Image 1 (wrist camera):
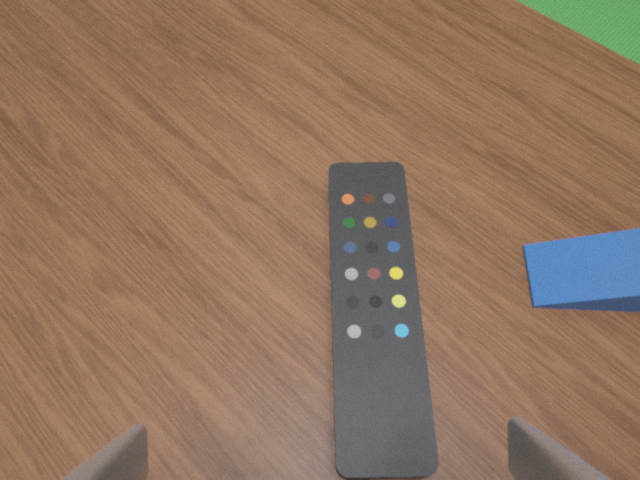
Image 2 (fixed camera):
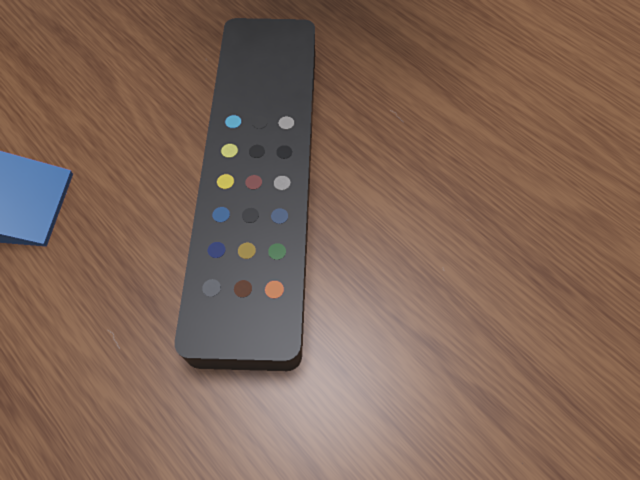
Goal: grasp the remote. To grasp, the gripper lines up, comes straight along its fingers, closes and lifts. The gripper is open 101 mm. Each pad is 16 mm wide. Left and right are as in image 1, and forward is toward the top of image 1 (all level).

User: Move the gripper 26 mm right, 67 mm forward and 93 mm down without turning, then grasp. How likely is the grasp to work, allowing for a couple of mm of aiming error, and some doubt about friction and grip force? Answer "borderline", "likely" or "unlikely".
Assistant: borderline

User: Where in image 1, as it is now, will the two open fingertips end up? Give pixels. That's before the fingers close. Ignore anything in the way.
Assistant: (278, 328) and (476, 324)

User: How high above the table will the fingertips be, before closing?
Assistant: 18 mm

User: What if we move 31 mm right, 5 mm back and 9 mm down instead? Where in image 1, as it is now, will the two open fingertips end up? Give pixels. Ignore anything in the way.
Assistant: (260, 474) and (608, 468)

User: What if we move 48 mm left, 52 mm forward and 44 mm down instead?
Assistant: (87, 325) and (333, 320)
